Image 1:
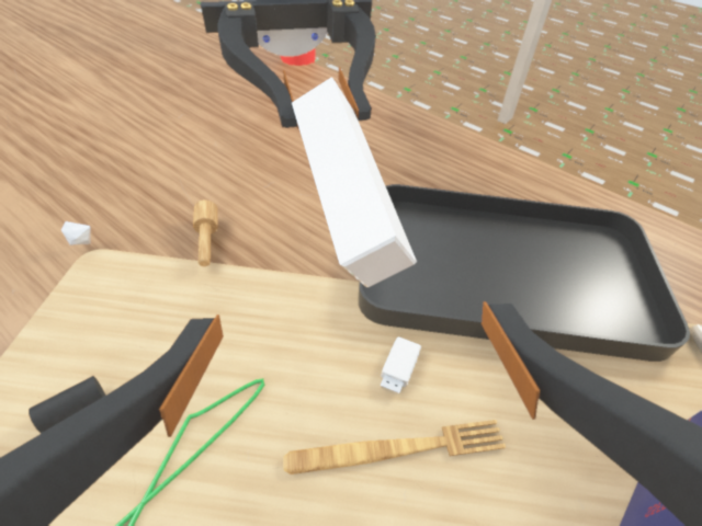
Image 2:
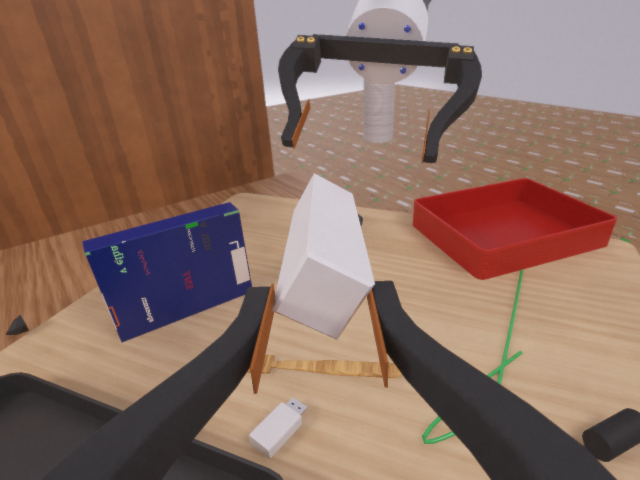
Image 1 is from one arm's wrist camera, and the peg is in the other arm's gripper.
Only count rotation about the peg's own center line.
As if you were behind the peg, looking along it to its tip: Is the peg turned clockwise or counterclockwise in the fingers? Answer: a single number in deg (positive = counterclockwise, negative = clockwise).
-31.4

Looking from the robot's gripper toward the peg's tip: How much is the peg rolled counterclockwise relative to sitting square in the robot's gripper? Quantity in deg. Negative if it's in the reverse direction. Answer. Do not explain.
-31.4

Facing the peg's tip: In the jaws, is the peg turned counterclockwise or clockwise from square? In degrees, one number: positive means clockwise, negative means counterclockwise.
-31.4

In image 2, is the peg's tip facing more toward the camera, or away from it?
Away
